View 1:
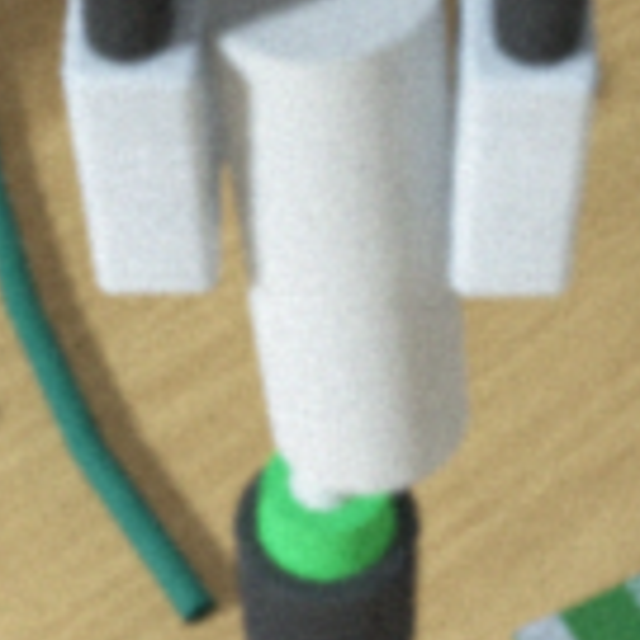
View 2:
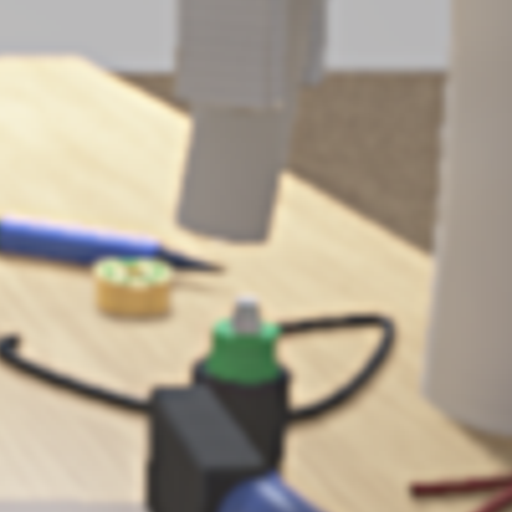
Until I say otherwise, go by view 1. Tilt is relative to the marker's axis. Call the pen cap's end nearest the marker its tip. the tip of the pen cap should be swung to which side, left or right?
left
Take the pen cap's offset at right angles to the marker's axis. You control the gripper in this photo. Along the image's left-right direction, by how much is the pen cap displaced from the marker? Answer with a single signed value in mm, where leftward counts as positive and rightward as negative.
-4.2 mm
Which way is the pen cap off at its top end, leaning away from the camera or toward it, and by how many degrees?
Away from the camera, 6°
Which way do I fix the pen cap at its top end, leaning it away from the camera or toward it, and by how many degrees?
Toward the camera, 6°
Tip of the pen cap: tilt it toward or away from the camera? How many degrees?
Away, 6°
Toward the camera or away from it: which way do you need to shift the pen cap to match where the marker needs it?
Away
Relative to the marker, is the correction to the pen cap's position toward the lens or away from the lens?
Away from the lens
